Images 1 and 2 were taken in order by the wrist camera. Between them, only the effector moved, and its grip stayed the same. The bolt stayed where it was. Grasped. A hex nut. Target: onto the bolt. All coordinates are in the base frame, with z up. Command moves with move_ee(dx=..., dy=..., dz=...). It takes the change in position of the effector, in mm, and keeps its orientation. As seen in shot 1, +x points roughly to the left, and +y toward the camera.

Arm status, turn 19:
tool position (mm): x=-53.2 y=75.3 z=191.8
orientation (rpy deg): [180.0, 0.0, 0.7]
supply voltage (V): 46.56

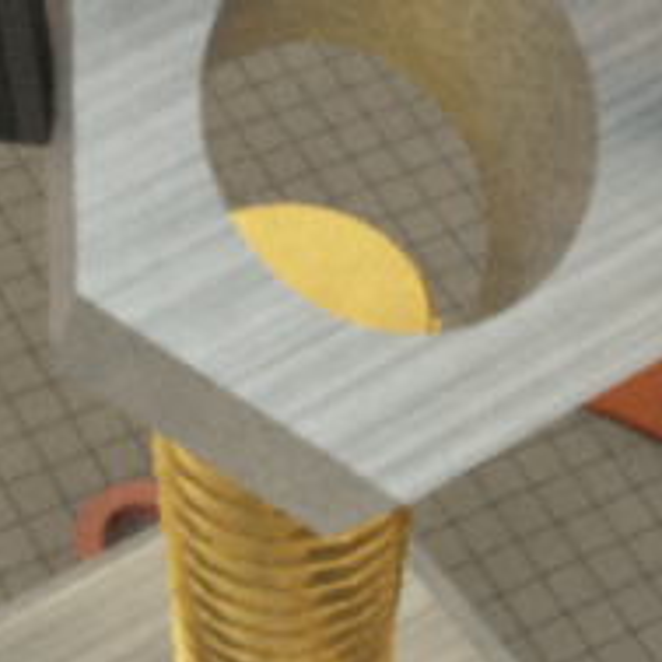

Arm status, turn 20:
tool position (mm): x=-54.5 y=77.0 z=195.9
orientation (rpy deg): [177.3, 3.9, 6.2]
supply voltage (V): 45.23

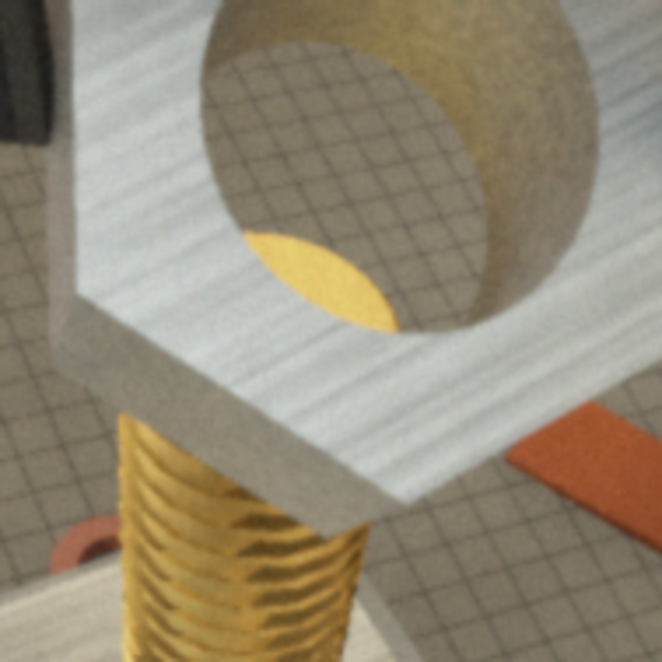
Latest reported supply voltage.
45.23 V
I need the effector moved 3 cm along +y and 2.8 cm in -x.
move_ee(dx=-28.0, dy=30.0, dz=0.0)
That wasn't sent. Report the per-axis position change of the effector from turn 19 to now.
x=-1.3 y=1.7 z=4.1
